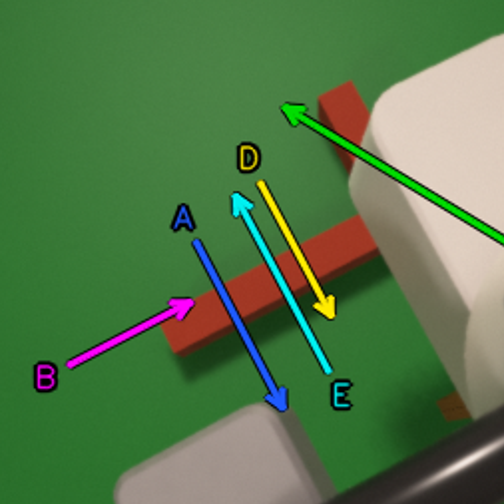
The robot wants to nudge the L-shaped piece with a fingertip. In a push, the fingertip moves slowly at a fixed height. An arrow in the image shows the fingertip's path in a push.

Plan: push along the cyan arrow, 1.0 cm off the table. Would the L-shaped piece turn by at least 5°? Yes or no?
Yes
